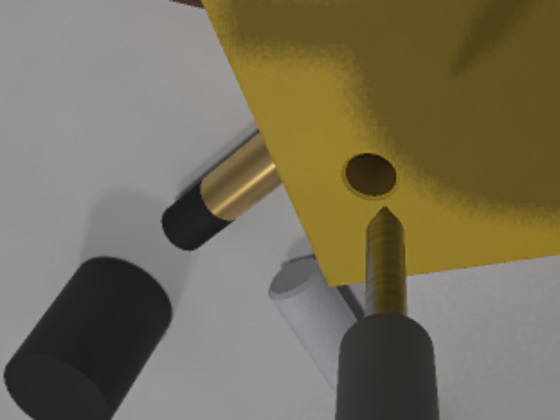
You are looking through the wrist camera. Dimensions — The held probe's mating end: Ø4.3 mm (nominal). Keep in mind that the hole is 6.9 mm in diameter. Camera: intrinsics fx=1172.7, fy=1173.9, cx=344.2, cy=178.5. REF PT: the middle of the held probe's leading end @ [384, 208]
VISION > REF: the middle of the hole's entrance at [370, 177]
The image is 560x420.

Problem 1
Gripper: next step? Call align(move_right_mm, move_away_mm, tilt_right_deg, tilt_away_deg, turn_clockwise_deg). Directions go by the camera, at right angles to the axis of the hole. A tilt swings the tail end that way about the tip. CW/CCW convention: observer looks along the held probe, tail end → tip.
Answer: align(-3.0, 6.4, -7, 15, 0)
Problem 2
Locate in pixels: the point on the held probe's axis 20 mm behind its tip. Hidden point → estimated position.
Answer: [385, 288]
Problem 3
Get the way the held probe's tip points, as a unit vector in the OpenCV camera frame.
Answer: [0.03, -0.39, 0.92]
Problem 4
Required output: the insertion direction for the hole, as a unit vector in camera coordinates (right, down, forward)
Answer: [0.21, -0.57, 0.79]
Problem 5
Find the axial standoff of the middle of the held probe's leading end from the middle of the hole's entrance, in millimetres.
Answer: 13.5 mm
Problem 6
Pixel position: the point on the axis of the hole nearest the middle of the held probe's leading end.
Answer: [348, 240]
